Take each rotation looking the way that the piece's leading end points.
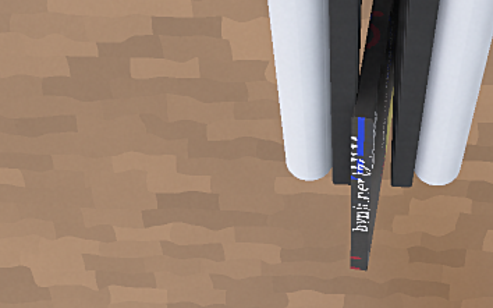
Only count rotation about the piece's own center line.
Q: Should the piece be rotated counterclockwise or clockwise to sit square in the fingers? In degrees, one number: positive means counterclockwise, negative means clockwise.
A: 6

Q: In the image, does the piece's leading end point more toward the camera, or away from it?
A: away
